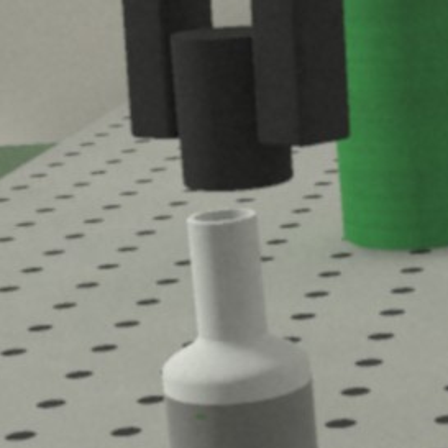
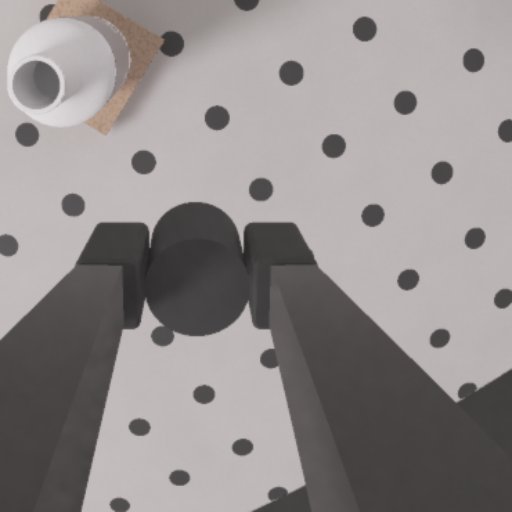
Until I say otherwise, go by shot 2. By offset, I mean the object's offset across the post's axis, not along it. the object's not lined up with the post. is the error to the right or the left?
to the right
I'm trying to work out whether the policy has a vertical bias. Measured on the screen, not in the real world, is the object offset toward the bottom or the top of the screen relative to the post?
Bottom
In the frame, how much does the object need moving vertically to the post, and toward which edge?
26.4 mm, toward the top edge
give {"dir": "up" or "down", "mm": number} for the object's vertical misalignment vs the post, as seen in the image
{"dir": "down", "mm": 26.4}
